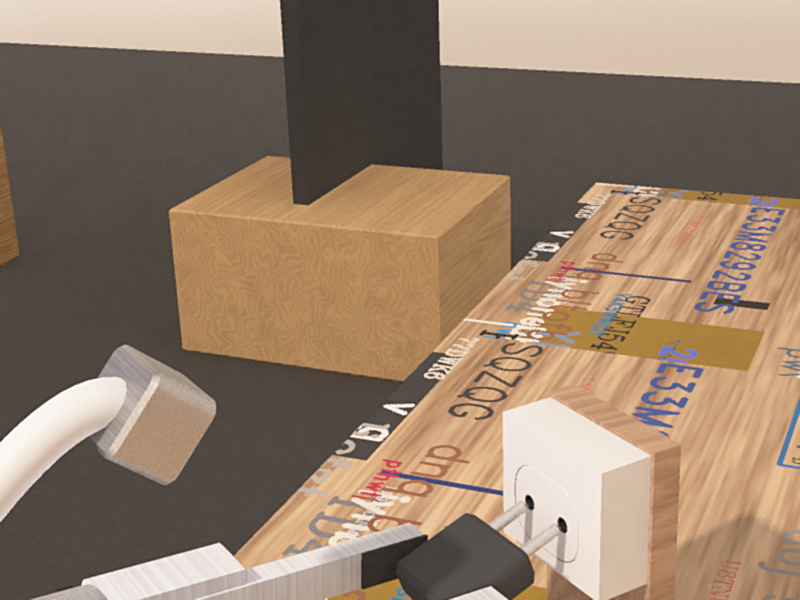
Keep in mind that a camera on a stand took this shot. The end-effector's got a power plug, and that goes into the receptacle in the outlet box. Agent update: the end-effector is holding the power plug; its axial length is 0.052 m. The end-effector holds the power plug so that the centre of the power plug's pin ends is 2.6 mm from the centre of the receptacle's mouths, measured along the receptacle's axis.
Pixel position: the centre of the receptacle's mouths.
(545, 513)
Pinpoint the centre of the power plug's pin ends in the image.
(540, 516)
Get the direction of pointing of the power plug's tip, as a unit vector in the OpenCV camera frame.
[0.79, -0.51, 0.33]
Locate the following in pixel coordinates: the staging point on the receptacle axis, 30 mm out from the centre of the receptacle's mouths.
(474, 539)
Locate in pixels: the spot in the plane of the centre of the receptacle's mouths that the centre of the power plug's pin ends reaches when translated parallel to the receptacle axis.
(546, 514)
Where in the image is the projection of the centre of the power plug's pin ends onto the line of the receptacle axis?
(539, 515)
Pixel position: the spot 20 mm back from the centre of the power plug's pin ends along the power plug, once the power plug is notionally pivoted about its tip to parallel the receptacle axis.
(493, 533)
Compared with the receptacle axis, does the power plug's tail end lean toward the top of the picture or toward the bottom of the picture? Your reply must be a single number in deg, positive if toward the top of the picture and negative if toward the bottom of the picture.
-16
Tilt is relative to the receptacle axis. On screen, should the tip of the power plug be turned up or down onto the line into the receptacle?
down
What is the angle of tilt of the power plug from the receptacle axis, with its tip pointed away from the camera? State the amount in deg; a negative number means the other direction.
-11
